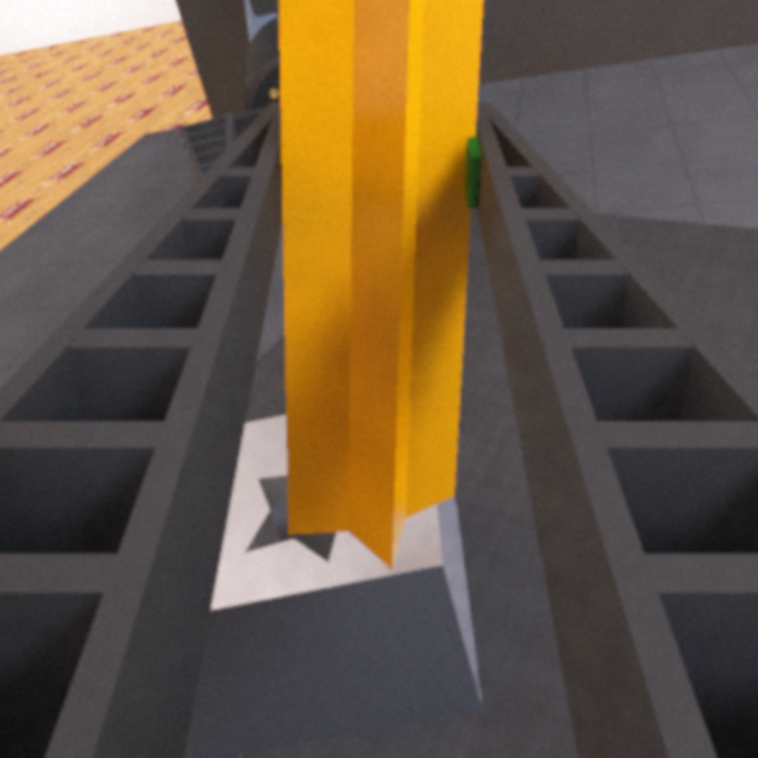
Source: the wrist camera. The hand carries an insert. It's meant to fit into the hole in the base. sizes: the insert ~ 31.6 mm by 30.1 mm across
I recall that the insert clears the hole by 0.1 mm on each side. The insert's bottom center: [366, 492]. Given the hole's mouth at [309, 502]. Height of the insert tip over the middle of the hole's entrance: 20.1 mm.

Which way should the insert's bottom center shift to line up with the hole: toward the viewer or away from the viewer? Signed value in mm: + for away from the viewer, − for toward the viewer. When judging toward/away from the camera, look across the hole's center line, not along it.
25.1

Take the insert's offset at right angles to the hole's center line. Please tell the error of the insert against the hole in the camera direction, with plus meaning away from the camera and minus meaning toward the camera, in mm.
-25.1 mm

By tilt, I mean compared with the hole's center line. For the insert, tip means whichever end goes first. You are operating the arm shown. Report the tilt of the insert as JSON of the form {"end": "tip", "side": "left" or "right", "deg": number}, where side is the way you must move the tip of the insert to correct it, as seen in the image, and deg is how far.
{"end": "tip", "side": "right", "deg": 13.8}

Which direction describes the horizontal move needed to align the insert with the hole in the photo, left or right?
Left

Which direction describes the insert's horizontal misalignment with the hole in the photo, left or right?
Right

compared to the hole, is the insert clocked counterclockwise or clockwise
clockwise
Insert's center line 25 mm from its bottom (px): [368, 380]
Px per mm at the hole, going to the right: 4.6
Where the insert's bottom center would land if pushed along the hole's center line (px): [390, 572]
